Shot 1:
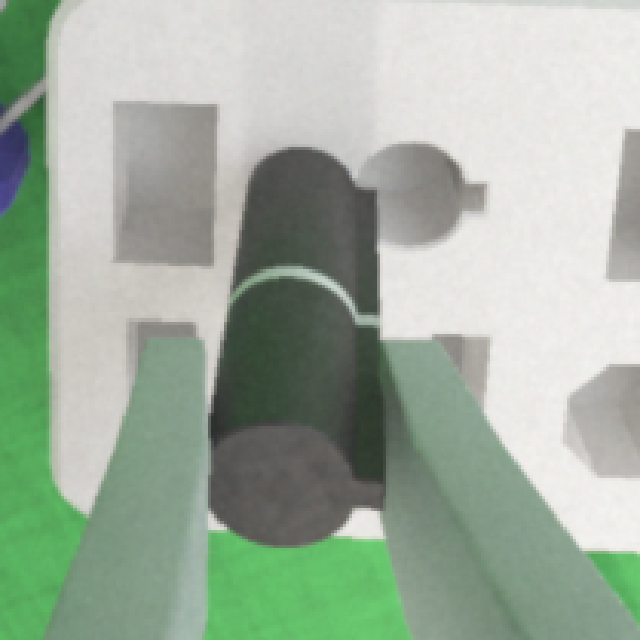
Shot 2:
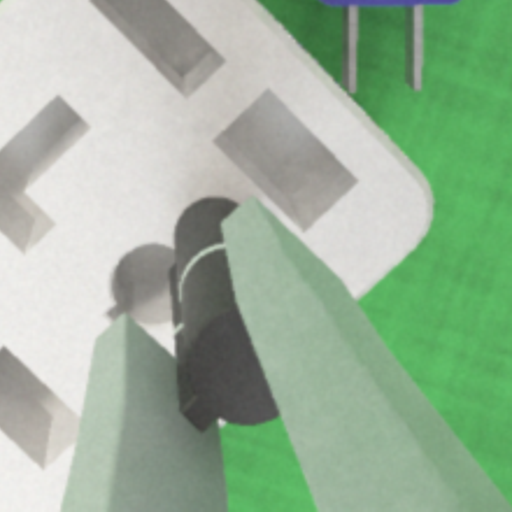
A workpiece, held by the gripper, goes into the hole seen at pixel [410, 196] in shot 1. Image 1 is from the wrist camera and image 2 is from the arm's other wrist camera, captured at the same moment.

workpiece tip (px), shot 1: (301, 194)
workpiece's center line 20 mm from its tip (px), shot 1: (294, 290)
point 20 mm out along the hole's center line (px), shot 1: (432, 279)
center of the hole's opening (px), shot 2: (153, 285)
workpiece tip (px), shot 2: (214, 237)
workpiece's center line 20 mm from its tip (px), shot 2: (225, 278)
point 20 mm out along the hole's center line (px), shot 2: (155, 347)
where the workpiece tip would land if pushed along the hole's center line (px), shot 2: (213, 232)
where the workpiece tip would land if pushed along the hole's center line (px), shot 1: (301, 188)
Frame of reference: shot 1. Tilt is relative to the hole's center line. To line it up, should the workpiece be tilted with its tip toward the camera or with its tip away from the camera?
Tilt it 3.5° with its tip away from the camera.
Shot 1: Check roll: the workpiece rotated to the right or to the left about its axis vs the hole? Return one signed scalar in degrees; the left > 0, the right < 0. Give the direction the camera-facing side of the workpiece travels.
0.6
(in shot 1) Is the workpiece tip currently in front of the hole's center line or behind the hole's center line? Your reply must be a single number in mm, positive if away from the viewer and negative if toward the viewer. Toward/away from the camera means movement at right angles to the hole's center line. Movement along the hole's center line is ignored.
-3.2
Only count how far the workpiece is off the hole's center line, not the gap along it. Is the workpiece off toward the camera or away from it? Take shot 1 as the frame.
toward
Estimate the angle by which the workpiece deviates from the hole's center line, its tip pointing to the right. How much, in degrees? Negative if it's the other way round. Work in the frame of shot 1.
4.7
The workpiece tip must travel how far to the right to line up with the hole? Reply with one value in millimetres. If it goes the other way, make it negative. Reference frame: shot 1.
13.3
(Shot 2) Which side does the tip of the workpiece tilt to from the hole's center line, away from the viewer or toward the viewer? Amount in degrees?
5.8° away
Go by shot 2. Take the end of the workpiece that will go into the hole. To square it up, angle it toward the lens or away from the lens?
Toward the lens
